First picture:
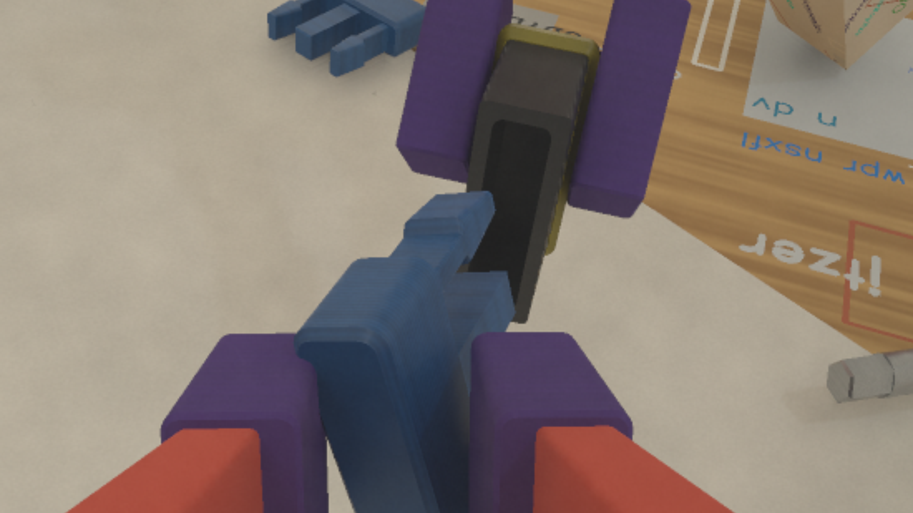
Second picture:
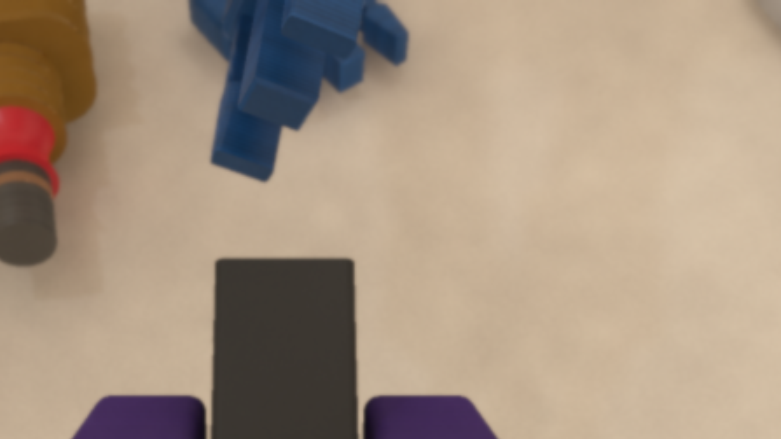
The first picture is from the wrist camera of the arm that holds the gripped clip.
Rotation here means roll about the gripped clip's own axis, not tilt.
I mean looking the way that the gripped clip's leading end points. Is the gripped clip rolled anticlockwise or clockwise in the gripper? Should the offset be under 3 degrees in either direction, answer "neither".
Anticlockwise
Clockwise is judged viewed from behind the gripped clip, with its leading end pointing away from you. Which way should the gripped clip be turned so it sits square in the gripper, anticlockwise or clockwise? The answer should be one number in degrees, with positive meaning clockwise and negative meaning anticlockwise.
15
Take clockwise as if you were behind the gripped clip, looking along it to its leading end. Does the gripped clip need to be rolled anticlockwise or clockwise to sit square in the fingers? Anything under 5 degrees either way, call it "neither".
Clockwise
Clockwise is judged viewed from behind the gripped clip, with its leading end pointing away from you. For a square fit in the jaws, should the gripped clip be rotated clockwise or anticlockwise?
Clockwise
